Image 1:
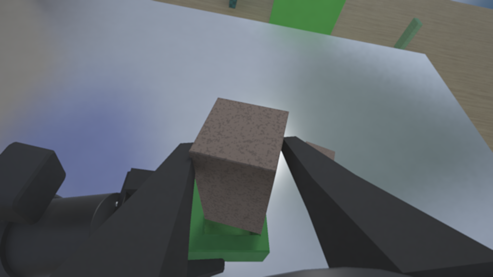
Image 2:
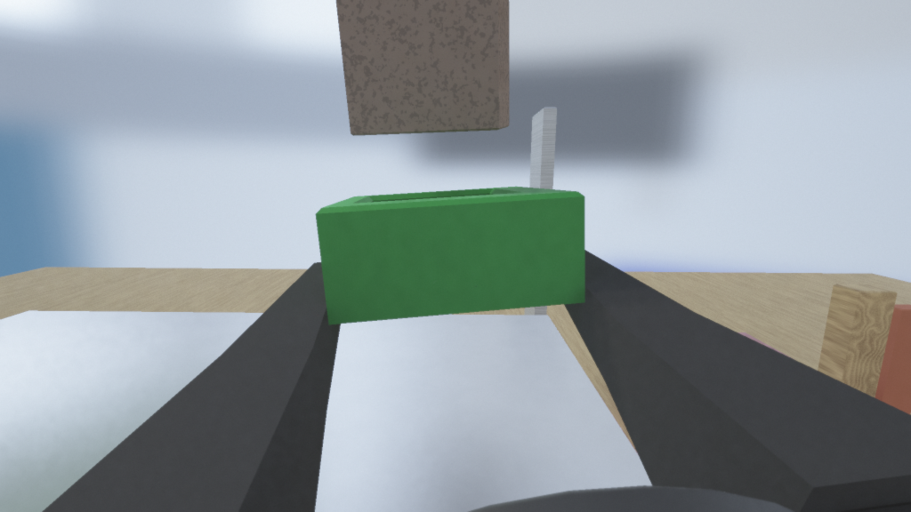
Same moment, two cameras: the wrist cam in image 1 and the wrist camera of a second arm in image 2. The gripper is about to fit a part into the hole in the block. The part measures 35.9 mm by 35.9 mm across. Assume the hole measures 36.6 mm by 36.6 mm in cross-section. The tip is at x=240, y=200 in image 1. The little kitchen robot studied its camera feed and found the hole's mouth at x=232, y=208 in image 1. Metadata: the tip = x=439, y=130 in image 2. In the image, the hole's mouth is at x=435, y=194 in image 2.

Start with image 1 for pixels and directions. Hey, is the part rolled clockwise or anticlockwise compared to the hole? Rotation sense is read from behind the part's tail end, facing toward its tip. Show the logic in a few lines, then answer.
Across its tip, its midline runs from x=215, y=194 to x=266, y=207
Matched to the hole, that would run from x=213, y=201 to x=266, y=200
So it's rolled about 17° clockwise
Final answer: clockwise
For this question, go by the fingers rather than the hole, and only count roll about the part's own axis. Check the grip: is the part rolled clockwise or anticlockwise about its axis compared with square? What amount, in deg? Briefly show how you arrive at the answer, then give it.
Across its tip, its midline runs from x=215, y=194 to x=266, y=207
Square in the fingers, that would run from x=213, y=203 to x=266, y=198
So it's rolled about 21° clockwise
Final answer: clockwise, 21 deg
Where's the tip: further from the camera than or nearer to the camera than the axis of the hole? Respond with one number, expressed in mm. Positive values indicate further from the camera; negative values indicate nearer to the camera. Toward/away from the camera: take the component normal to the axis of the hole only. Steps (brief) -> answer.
Image 1: tip at x=240, y=200, hole at x=232, y=208
Image 2: tip at x=439, y=130, hole at x=435, y=194
Let g be the gap along the axis, d the offset away from image 1's camera, and s the offset to the right in image 1
s ≈ 4.1 mm
In image 1 it looks 5.9 mm out along the axis: 0.43 g + 0.9 d - 0.02 s = 5.9
In image 2 it looks 17.1 mm out along the axis: 1.0 g + 0.01 d + 0.04 s = 17.1
Solving: g = 17.0 mm, d = -1.5 mm
Final answer: -1.5
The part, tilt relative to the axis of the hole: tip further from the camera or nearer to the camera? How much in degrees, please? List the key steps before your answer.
Tip at x=240, y=200
50 mm back along its center line: x=242, y=155
If it were straight, that would be at x=253, y=155
The difference has a component of 2.6 px nearer to the camera
At about 1.56 px/mm, that's 2.6 / 1.56 = 1.7 mm
Its tail end leans asin(1.7 / 50) = 2° that way, so its tip points further from the camera
Final answer: further, 2 deg
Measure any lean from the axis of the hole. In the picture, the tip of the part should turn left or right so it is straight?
left
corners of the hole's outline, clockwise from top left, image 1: x=208, y=184, x=255, y=186, x=258, y=234, x=204, y=233
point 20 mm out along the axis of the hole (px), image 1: x=235, y=195
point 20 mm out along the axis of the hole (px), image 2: x=430, y=117
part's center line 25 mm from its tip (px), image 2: x=433, y=28
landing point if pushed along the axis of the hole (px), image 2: x=442, y=193
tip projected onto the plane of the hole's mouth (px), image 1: x=237, y=211
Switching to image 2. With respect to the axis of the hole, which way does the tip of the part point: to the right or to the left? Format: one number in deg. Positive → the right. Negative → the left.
-1
